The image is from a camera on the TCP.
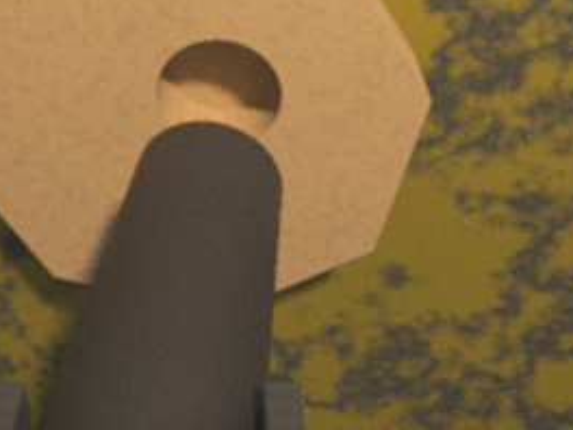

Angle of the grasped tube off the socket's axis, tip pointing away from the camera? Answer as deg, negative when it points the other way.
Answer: 1
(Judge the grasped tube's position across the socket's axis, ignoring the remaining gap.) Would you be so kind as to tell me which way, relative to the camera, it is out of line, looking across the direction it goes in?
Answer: Away from the camera
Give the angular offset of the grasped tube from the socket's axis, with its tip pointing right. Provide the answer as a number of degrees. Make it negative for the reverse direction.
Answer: 4
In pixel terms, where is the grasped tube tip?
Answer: (208, 184)
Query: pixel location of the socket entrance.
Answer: (218, 95)
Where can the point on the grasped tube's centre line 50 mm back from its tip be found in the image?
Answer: (160, 397)
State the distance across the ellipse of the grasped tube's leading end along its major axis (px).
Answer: 149 px
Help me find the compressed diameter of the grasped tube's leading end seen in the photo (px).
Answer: 120 px
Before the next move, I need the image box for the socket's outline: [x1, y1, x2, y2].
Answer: [156, 39, 282, 147]
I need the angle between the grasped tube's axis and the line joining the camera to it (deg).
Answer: 41°
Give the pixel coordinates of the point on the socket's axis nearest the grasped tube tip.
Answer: (208, 178)
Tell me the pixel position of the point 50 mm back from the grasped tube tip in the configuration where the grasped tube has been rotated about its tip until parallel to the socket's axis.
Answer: (182, 403)
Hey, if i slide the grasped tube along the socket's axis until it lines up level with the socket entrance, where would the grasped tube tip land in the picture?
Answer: (218, 100)
